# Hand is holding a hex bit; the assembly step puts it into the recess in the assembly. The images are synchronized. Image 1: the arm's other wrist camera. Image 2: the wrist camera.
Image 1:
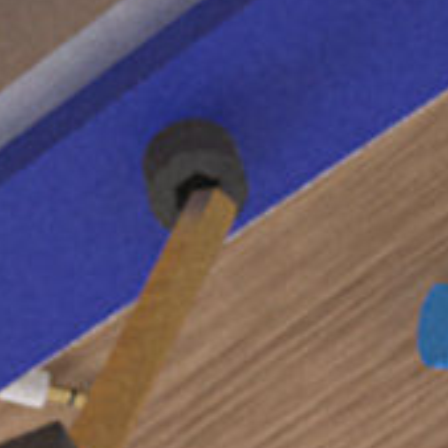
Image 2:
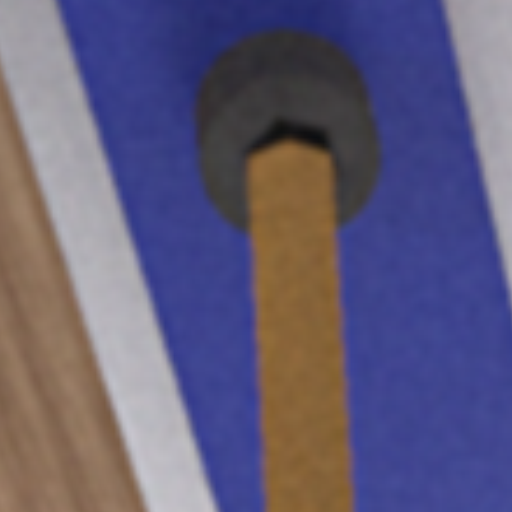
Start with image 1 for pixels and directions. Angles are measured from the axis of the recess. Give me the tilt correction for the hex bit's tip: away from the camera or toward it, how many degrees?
Away from the camera, 4°
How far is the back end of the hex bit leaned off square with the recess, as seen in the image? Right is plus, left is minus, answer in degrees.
-28°
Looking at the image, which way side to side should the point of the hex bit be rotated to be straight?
Left
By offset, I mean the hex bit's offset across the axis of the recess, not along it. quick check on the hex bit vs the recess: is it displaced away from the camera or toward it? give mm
toward the camera, 0.7 mm
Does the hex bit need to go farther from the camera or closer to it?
Farther from the camera, by 0.7 mm.
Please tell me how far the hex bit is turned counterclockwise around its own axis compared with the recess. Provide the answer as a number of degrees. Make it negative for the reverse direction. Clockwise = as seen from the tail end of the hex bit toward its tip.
-12
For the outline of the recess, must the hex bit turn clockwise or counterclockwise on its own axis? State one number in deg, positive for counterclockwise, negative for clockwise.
12
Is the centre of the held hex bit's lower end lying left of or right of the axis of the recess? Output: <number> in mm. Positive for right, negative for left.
1.7
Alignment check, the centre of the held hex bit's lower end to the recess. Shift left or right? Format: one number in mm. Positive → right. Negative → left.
-1.7
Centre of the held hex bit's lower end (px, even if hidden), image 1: (214, 205)
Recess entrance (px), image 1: (199, 195)
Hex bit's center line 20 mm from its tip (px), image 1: (165, 303)
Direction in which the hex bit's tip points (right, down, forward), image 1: [0.37, -0.70, 0.61]
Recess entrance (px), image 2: (291, 163)
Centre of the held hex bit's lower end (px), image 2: (289, 167)
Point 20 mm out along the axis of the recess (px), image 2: (310, 282)
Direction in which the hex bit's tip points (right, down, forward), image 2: [-0.06, -0.88, 0.46]
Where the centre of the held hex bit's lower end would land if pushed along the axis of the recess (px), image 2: (285, 142)
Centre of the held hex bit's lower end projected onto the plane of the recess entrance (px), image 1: (209, 188)
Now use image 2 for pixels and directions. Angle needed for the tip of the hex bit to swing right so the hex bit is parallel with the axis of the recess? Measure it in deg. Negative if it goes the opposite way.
-5
